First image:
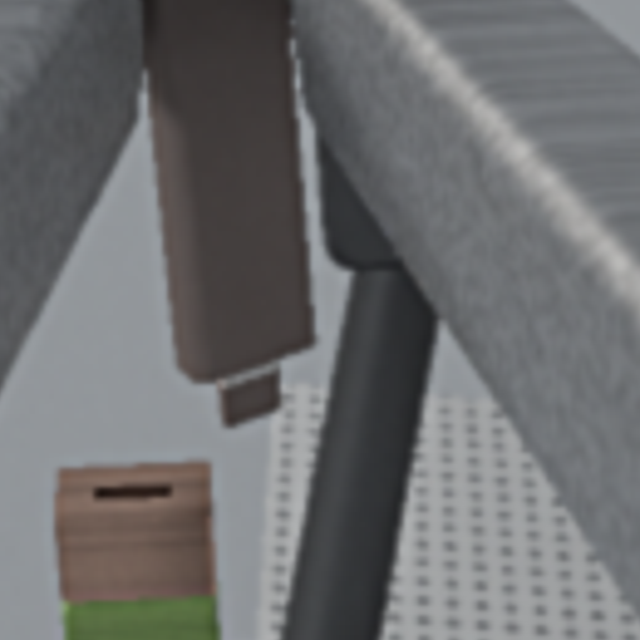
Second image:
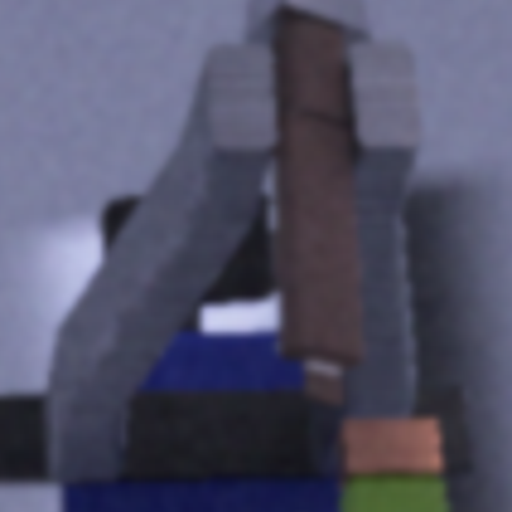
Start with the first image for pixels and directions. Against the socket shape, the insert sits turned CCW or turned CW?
CCW
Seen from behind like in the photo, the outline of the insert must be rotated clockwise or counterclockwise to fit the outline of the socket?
clockwise
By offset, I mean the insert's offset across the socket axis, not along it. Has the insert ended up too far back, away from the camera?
Yes
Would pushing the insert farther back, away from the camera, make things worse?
Yes
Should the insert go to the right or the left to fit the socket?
It should go to the left.
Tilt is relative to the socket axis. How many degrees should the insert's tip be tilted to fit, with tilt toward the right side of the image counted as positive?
-2°
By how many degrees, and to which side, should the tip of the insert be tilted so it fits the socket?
2° to the left
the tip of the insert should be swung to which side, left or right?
left
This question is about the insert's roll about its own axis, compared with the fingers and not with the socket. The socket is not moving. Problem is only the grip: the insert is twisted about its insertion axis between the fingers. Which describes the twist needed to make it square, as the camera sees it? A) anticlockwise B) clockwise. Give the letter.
B
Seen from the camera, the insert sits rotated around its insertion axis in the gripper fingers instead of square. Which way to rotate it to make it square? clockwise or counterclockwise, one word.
clockwise
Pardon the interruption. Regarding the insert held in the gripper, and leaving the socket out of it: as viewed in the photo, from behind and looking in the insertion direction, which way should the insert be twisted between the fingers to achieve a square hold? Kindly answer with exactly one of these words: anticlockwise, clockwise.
clockwise
